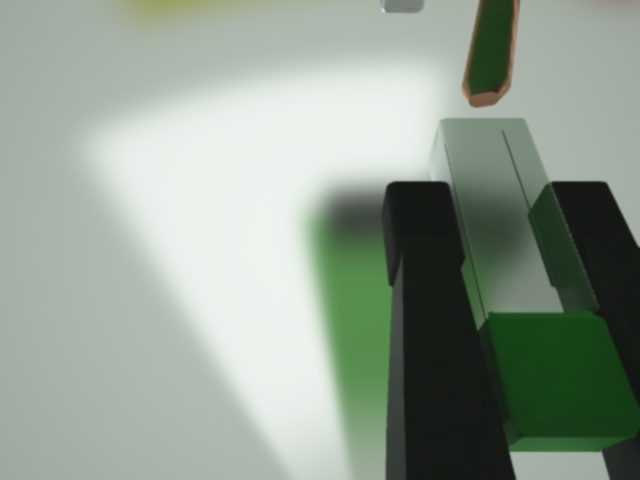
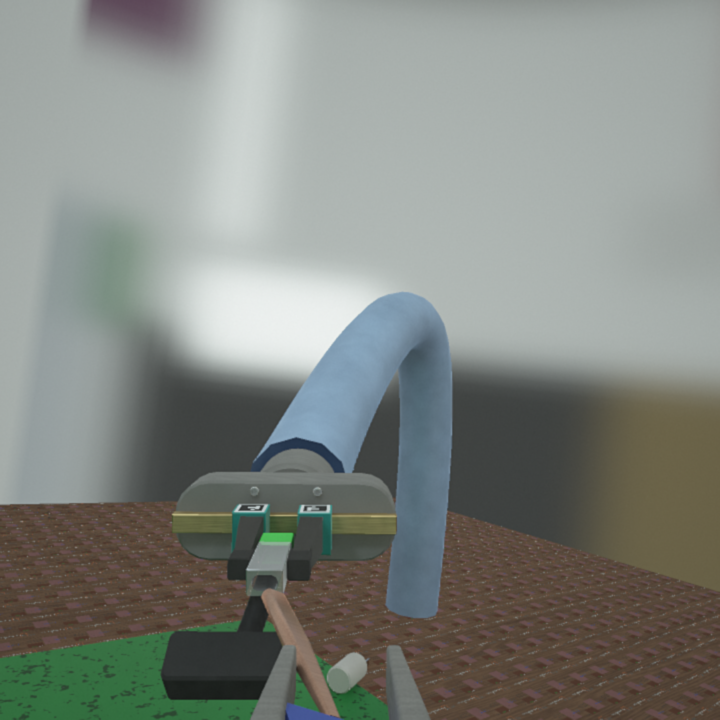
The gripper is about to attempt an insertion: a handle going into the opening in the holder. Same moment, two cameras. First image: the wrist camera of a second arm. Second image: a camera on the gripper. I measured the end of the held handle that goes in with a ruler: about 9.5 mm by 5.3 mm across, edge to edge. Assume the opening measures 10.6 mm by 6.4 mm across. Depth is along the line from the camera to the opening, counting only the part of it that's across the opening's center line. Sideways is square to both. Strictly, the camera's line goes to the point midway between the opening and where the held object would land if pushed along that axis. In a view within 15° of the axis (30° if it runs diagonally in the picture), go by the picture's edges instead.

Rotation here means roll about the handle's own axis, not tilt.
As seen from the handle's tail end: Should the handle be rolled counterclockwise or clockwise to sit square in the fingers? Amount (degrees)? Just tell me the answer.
25° counterclockwise

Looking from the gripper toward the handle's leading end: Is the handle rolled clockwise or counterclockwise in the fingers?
Clockwise

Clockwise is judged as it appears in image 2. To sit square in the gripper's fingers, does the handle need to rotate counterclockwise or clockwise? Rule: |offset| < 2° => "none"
Counterclockwise

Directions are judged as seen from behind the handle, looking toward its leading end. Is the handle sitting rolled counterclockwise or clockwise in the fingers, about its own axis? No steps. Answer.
Clockwise
